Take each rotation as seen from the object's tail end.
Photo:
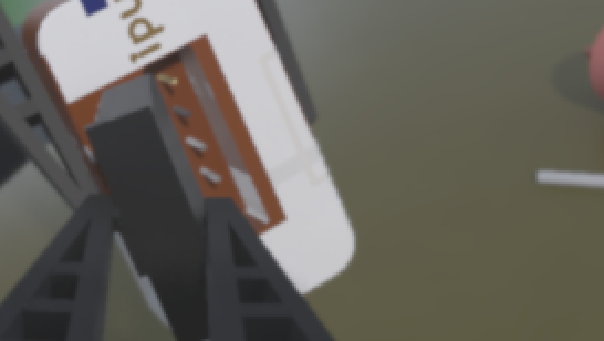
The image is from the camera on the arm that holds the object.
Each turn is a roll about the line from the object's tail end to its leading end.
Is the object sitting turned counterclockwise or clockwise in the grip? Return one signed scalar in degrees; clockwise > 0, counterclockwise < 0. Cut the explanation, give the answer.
-23

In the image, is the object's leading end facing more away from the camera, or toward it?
away

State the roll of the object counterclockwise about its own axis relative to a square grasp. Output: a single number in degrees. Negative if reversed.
23
